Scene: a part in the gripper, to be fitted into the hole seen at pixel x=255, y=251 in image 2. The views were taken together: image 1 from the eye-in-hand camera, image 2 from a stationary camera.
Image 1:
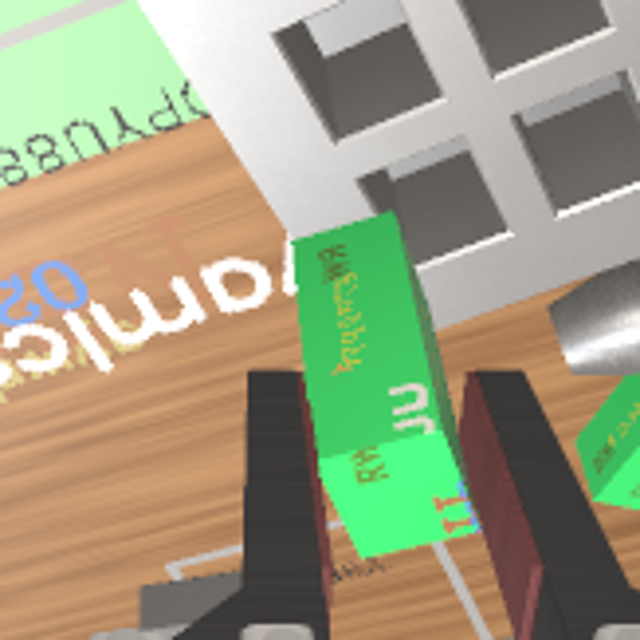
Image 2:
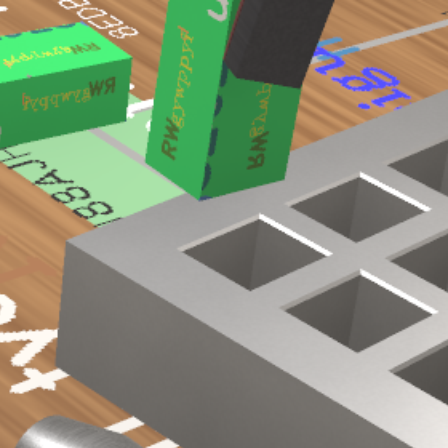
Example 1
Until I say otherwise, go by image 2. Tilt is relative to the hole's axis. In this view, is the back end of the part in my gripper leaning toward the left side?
No

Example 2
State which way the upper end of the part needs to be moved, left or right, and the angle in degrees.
Left, 1.9 degrees

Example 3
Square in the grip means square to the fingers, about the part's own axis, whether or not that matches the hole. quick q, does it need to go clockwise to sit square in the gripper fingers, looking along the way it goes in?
yes

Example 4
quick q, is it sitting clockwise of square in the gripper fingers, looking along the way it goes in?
no

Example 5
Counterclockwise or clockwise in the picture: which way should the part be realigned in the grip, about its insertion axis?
clockwise

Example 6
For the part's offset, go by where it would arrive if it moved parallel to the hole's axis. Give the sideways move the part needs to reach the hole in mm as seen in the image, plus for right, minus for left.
+9.2 mm

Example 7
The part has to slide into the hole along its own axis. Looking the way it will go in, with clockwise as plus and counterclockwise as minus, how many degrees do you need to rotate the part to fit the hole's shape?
-7.2°

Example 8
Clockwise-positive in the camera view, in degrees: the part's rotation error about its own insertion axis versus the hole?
7.2°

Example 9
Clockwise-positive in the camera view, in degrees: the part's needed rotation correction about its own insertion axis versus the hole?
-7.2°

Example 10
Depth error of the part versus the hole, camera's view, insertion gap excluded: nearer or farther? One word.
farther

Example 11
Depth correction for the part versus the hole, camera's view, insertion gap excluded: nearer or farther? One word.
nearer
